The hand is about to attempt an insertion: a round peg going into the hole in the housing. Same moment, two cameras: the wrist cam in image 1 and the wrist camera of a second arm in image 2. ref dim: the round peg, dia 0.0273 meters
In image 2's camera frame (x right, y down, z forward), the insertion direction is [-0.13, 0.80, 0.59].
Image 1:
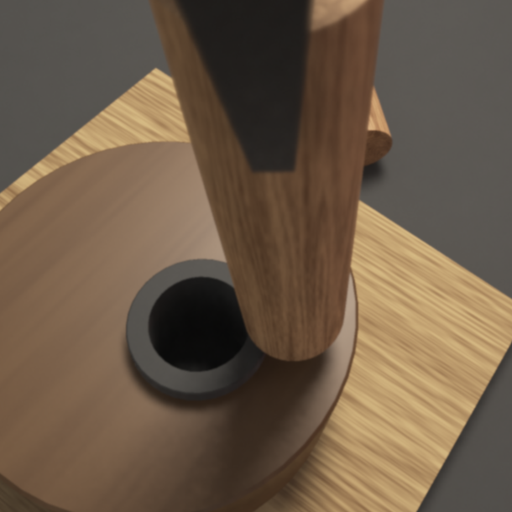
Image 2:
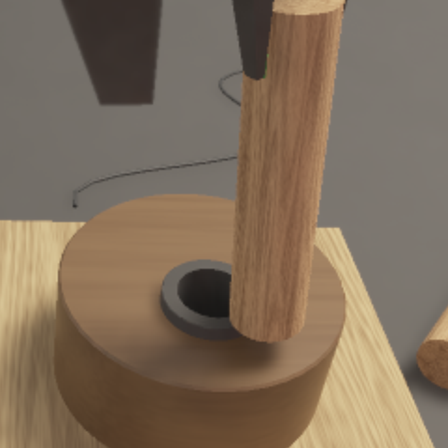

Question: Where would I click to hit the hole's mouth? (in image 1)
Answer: (199,322)
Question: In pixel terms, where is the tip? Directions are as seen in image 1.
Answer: (294,311)
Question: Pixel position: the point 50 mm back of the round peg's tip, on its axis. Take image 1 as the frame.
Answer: (287,228)
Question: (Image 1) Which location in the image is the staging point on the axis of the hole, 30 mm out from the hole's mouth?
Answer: (194,275)
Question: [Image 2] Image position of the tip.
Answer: (266,315)
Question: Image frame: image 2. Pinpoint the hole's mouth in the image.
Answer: (212,292)
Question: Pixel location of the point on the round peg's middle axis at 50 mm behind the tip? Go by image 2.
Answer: (277,201)
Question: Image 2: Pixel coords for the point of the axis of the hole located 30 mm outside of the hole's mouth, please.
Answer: (224,231)
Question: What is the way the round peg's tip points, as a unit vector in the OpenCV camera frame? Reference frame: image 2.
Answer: [-0.01, 0.83, 0.56]
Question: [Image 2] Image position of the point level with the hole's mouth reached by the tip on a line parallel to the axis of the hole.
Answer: (263,329)
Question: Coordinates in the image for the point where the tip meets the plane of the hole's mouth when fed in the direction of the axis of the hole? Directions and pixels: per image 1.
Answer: (292,320)
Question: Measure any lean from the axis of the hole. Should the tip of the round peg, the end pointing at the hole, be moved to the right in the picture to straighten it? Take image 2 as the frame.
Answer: No
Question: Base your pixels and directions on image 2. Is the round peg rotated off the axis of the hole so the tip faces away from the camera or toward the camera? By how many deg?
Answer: toward, 1°
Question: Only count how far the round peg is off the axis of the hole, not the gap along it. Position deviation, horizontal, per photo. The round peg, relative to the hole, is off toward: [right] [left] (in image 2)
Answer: Right
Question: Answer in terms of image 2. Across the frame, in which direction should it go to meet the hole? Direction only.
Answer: left
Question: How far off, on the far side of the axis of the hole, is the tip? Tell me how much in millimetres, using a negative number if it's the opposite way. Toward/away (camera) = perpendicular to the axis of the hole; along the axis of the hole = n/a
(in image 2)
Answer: -13.7
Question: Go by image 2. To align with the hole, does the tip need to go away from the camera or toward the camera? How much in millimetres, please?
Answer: away, 13.7 mm
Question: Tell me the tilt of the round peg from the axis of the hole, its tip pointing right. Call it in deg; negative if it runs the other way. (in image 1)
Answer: +6
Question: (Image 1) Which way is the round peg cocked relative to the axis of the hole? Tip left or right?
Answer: right
